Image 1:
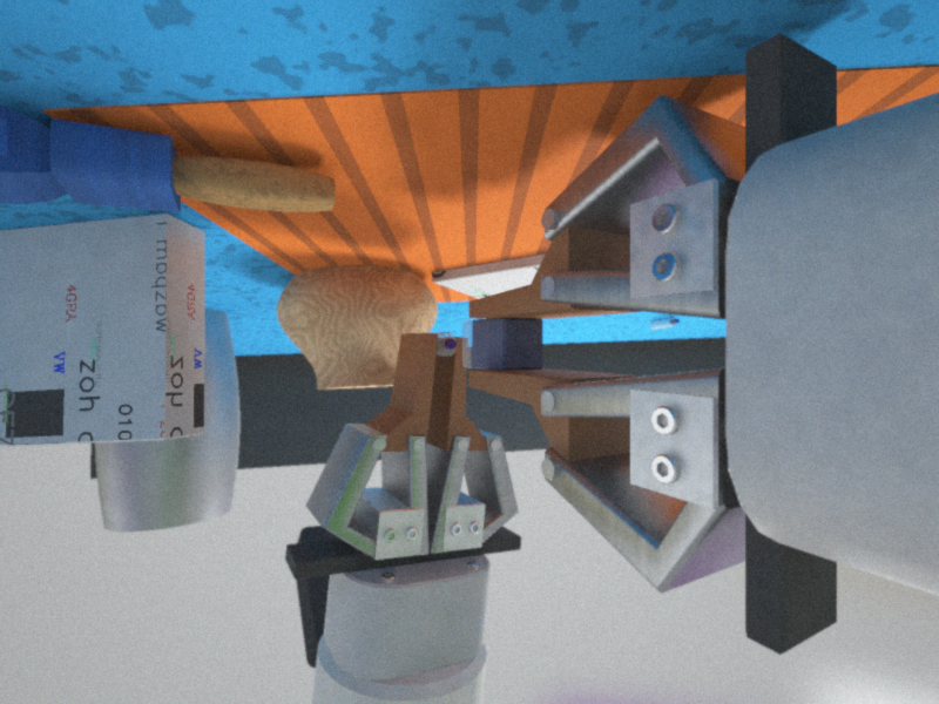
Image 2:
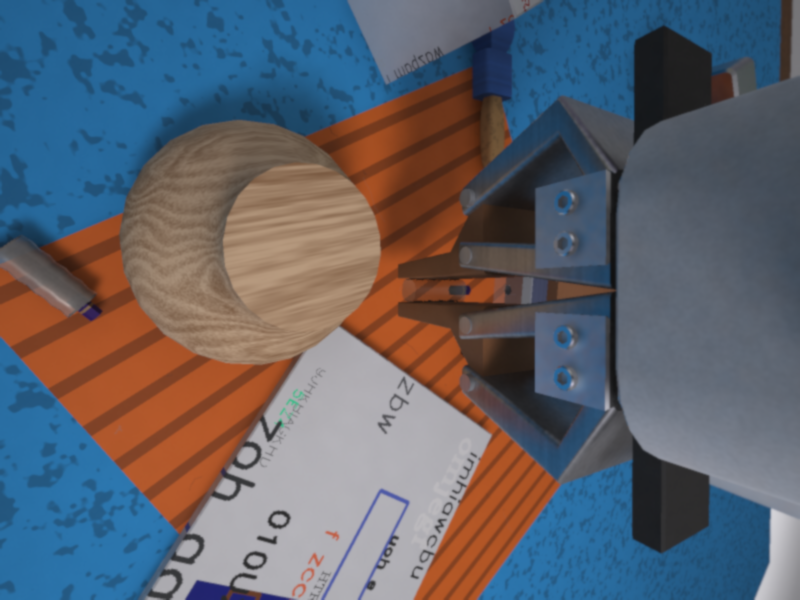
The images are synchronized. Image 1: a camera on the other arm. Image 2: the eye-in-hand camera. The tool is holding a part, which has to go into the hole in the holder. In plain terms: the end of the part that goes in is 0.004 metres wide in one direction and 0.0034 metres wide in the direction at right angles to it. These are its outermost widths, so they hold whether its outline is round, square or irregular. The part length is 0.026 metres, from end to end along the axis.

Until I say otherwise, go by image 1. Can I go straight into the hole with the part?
Yes. It's lined up and straight, so push it straight in.
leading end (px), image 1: [452, 344]
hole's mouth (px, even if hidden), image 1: [481, 343]
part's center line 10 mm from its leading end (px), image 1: [440, 344]
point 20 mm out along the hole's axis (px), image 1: [453, 343]
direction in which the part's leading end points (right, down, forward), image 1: [0.50, 0.00, -0.86]
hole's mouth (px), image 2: [507, 290]
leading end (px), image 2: [467, 290]
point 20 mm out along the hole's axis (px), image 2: [468, 290]
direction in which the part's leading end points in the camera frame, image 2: [0.86, -0.01, 0.51]
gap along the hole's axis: 21 mm
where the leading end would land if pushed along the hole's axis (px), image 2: [507, 290]
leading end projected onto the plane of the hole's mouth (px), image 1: [481, 344]
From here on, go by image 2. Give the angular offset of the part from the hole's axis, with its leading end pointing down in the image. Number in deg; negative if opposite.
0
